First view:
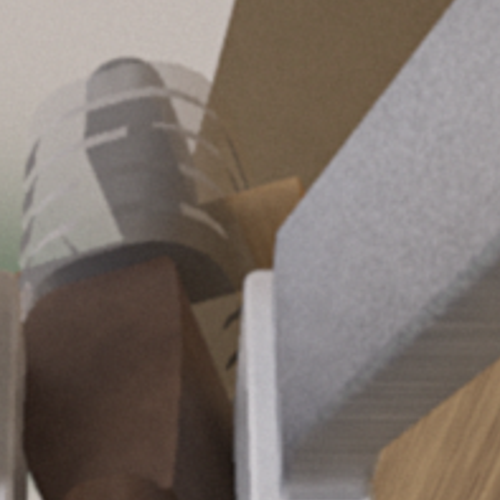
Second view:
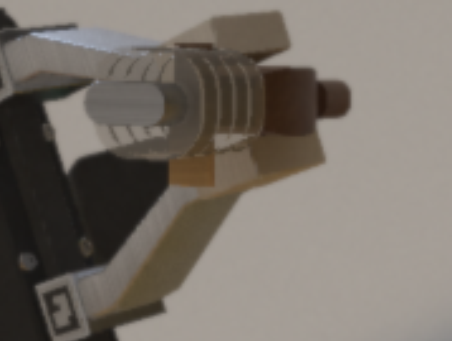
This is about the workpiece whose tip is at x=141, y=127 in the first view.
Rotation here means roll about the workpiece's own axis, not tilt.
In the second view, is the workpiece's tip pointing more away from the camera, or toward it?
toward
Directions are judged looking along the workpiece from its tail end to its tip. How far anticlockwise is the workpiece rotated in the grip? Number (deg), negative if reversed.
19
